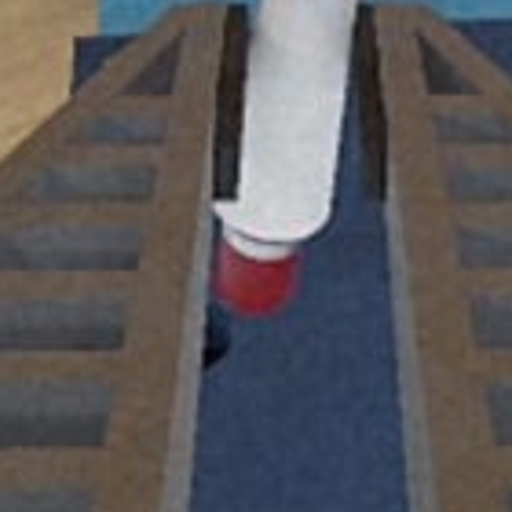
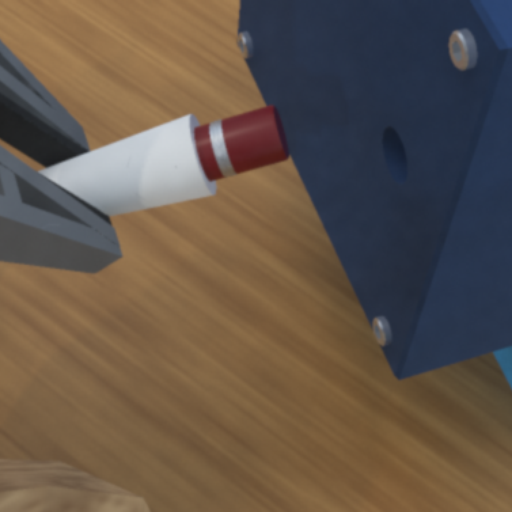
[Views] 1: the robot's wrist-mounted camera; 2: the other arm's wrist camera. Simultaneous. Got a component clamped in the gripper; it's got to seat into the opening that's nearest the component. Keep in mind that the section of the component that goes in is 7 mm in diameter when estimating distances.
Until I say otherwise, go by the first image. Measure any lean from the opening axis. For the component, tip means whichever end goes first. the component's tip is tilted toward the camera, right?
yes
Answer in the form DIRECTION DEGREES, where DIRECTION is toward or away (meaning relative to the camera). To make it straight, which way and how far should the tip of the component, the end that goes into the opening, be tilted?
away 18
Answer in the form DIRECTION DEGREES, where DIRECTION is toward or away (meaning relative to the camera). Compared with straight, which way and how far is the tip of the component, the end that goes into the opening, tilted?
toward 18
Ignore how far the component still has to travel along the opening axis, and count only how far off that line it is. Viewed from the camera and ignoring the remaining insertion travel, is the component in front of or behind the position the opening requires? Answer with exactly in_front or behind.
in_front
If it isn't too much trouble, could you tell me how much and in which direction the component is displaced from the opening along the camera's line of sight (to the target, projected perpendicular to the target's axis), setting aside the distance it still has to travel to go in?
3.1 mm toward the camera
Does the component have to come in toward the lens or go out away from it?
out
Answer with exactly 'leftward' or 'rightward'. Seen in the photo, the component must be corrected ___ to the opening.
leftward
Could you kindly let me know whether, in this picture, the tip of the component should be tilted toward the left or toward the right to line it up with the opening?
The tip should be tilted toward the right.
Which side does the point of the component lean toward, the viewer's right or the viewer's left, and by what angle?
The viewer's left, 15°
